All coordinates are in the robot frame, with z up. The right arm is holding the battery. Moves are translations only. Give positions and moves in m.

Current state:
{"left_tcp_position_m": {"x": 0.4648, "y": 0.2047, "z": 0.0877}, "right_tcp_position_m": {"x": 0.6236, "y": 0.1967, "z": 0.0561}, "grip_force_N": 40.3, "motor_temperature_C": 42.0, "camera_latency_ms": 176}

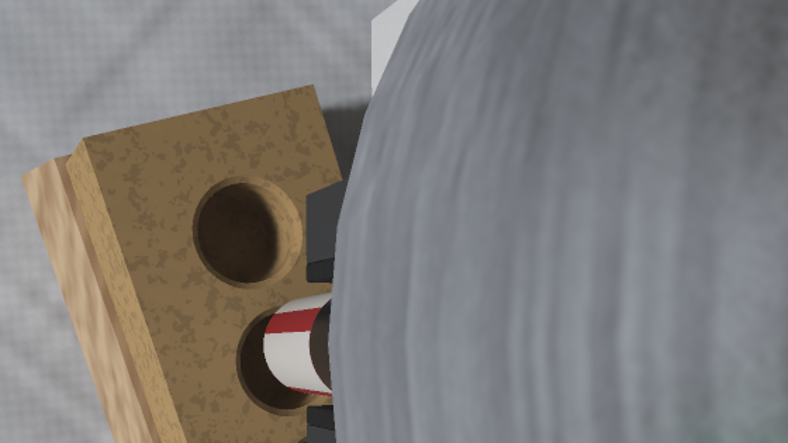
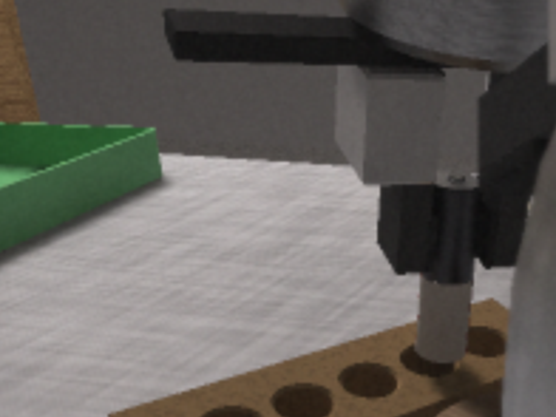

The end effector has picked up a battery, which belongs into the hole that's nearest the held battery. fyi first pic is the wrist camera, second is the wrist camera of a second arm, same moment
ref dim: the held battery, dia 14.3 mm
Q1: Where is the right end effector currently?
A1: {"x": 0.6236, "y": 0.1967, "z": 0.0561}
